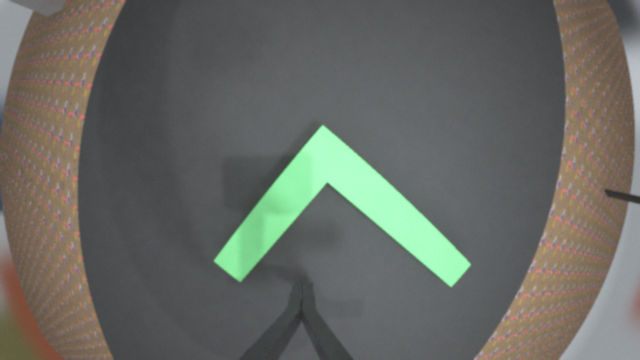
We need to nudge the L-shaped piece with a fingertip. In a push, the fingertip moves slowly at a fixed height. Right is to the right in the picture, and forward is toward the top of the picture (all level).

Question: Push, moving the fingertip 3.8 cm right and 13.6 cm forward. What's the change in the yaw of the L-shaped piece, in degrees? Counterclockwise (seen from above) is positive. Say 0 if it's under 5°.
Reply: -32

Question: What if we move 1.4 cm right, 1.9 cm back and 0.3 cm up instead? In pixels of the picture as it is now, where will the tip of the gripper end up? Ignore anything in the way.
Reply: [323, 311]
